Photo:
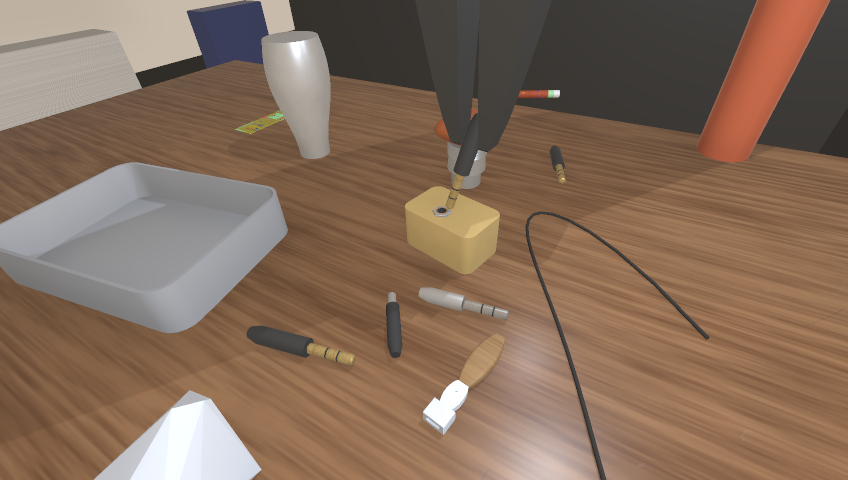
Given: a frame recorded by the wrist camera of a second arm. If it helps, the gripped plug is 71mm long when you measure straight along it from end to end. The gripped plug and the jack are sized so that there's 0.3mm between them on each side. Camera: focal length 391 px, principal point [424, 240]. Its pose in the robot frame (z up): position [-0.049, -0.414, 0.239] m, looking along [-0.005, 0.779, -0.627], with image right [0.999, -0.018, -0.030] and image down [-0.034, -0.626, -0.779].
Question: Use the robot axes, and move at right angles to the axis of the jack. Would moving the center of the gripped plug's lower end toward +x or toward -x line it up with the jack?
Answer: -x
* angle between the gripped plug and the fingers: 16 deg
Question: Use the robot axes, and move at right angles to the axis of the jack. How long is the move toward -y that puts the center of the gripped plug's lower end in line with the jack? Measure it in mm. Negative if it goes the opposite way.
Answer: 0.6
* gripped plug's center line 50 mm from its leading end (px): [470, 145]
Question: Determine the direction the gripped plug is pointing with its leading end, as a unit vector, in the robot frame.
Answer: [-0.27, -0.02, -0.96]
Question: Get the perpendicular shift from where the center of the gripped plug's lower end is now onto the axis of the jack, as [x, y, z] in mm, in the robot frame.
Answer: [-5.4, -0.6, 0.0]
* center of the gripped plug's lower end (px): [449, 207]
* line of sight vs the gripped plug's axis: 60 deg
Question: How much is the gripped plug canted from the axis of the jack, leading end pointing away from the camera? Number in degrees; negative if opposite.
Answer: -2
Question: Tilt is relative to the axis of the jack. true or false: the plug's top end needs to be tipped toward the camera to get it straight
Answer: true
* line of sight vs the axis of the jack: 55 deg
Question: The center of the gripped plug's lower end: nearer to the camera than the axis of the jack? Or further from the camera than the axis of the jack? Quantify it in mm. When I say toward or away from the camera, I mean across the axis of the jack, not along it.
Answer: further, 1.0 mm
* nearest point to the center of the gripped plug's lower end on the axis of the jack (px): [441, 208]
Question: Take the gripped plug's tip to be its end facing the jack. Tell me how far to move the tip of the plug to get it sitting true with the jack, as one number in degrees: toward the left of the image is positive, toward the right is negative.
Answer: -16°
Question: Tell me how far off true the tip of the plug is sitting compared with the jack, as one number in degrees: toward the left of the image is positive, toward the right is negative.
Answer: 16°
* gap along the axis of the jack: 2.2 mm
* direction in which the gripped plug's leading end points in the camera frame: [-0.24, 0.77, 0.59]
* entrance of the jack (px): [441, 210]
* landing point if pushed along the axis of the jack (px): [449, 209]
